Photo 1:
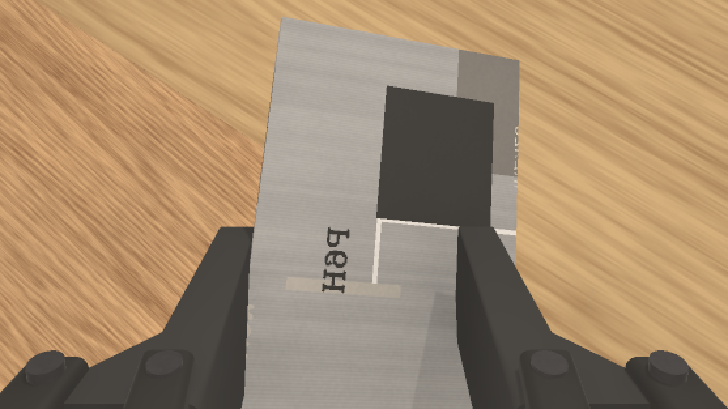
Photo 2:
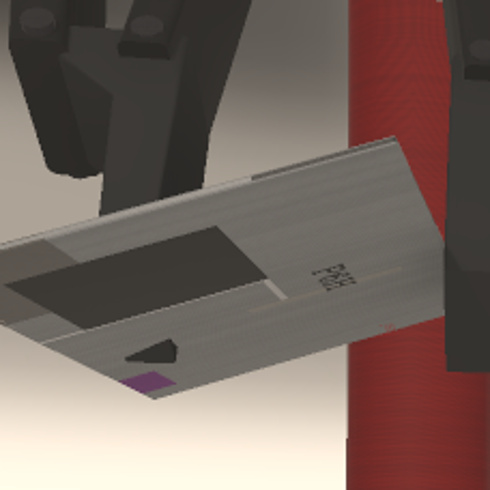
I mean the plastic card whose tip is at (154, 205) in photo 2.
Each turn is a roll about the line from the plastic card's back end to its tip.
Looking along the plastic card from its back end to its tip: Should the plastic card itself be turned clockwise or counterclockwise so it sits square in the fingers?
counterclockwise
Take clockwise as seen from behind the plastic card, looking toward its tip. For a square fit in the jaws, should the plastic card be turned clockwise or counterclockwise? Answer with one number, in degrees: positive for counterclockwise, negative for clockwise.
18
